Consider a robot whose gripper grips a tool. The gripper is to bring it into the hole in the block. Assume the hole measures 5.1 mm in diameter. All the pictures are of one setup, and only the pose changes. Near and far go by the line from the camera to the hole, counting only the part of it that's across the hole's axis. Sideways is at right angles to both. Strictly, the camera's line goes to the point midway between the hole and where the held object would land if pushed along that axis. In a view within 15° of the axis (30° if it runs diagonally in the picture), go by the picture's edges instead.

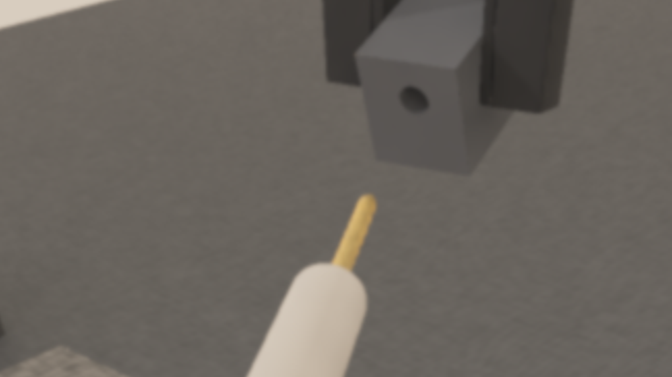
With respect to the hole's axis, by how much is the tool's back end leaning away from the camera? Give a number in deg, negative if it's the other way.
-26.0
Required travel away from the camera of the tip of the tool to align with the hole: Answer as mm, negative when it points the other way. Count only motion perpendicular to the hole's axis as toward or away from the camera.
-5
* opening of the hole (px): x=414, y=100

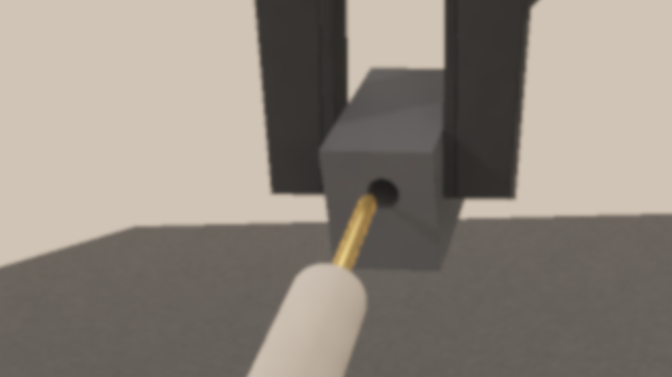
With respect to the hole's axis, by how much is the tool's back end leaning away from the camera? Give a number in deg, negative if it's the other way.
-5.8
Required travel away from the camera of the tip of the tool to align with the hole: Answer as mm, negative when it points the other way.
-1
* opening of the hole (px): x=383, y=194

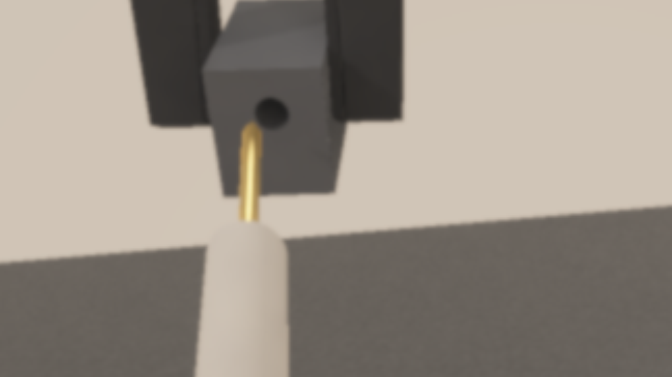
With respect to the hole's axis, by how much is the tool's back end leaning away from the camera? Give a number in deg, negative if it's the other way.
+1.6
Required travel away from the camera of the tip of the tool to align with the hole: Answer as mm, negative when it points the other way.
-1
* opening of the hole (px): x=271, y=114

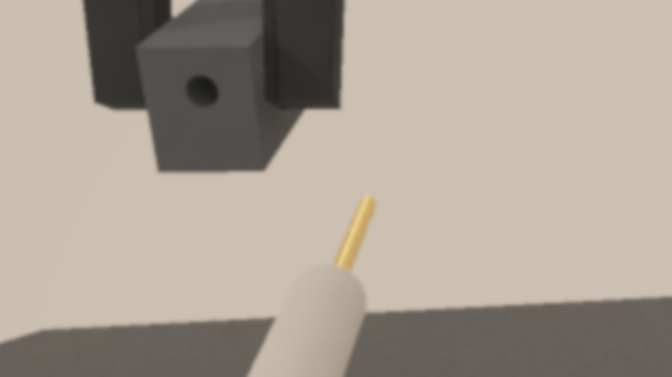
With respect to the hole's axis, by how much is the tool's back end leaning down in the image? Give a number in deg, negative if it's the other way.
0.0
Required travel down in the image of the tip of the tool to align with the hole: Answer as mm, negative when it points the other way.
-13
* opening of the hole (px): x=202, y=91

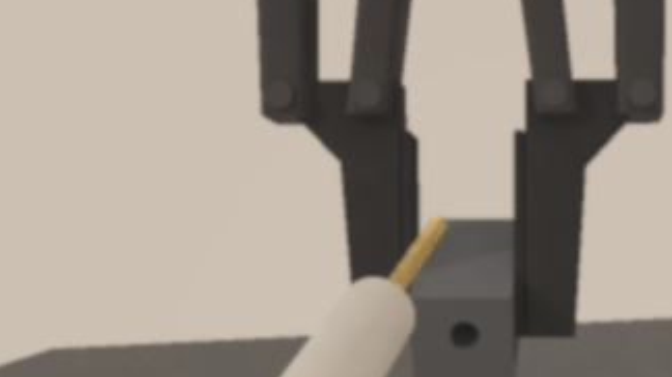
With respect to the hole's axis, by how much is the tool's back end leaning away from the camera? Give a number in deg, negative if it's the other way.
0.0
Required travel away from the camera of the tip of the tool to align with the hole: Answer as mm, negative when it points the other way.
+23
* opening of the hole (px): x=464, y=335

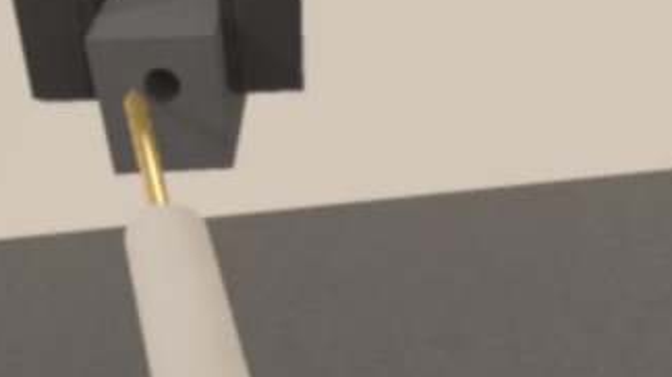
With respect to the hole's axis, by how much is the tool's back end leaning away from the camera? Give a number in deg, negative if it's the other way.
+0.7
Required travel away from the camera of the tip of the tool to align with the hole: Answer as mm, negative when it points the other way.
-2
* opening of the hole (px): x=162, y=85

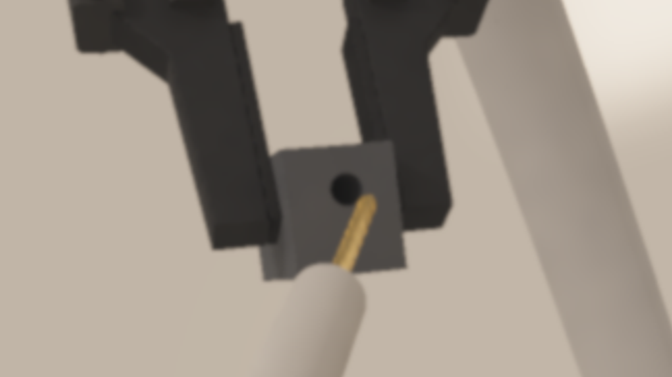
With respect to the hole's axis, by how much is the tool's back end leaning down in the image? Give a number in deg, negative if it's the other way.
+23.2
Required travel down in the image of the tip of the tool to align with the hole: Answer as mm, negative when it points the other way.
-1
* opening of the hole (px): x=346, y=189

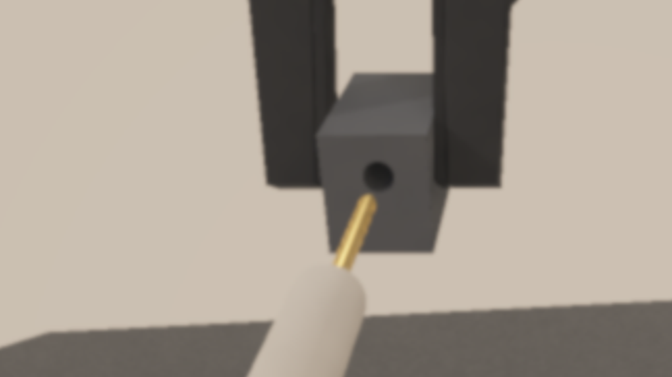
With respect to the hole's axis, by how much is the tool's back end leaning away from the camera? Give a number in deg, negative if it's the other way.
0.0
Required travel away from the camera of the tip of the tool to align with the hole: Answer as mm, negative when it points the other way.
0
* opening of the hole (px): x=378, y=177
